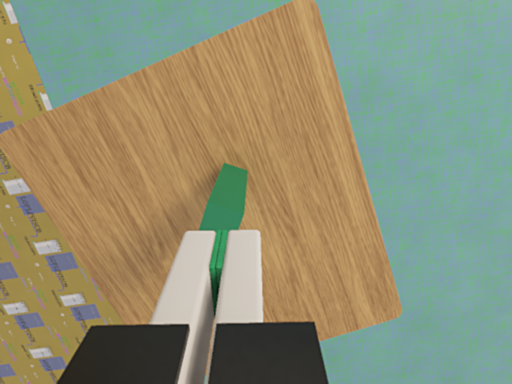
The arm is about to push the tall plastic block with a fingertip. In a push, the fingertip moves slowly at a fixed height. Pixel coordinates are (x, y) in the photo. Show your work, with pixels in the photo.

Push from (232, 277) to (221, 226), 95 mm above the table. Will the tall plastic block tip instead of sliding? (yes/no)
Center of mass: (226, 200)
The push is 95 mm up, and the edge of the base is 20 mm past the center of mass.
Tipping takes table friction over about 0.2, and most tables have more.
Answer: yes
